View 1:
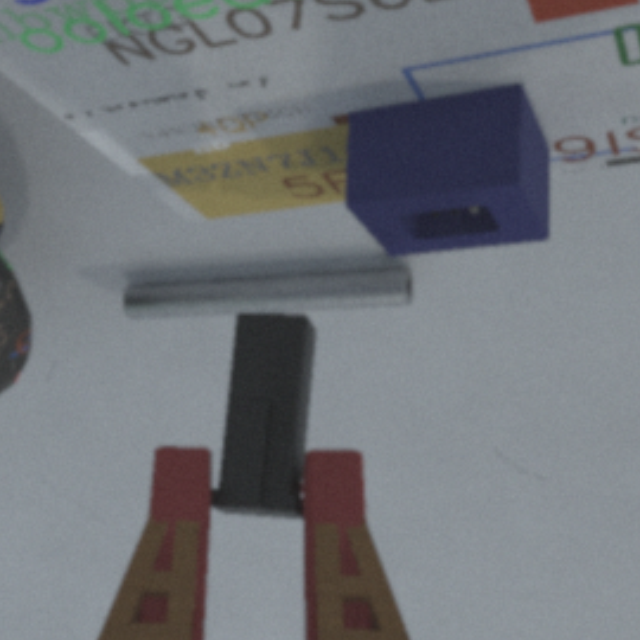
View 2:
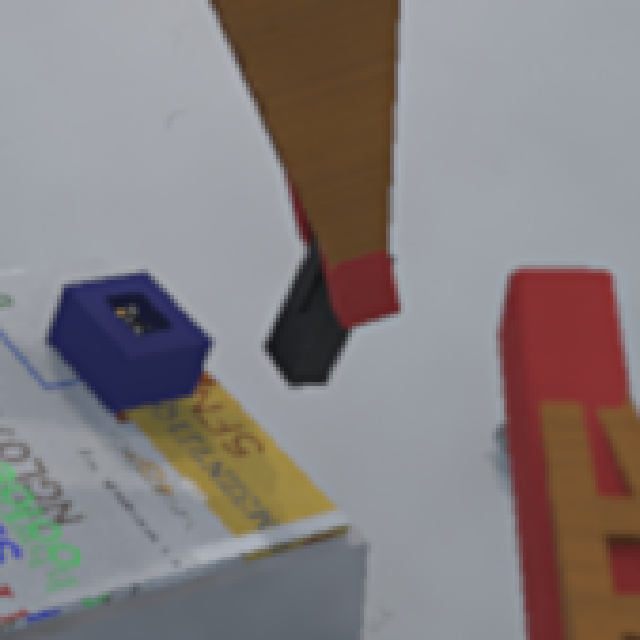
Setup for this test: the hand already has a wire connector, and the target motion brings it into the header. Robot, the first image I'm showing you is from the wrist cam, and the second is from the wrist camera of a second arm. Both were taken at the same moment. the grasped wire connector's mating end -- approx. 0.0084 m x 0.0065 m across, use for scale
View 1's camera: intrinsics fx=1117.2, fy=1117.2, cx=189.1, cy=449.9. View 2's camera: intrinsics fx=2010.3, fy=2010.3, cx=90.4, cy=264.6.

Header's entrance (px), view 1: [449, 223]
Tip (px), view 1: [277, 320]
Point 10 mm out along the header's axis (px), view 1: [446, 318]
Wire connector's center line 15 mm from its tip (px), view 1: [264, 446]
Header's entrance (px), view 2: [138, 312]
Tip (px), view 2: [293, 367]
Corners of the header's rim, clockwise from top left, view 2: [101, 297], [140, 290], [176, 328], [136, 335]
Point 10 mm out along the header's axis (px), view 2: [158, 255]
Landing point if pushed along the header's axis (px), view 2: [280, 401]
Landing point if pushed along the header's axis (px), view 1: [280, 272]

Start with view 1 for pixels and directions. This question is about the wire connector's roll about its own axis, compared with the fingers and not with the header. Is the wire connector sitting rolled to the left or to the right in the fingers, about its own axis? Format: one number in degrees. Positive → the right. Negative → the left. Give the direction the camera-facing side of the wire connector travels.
-14

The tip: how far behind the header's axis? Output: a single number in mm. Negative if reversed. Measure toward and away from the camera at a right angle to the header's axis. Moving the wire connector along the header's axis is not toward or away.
15.8

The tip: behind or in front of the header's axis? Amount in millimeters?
Behind, 15.8 mm

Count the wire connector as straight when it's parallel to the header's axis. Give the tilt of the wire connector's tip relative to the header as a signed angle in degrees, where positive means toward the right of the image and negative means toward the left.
+2°

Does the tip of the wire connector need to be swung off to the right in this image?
No.

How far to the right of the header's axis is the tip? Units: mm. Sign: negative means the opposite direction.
-18.0

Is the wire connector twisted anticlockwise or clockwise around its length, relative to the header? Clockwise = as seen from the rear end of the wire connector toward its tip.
Clockwise
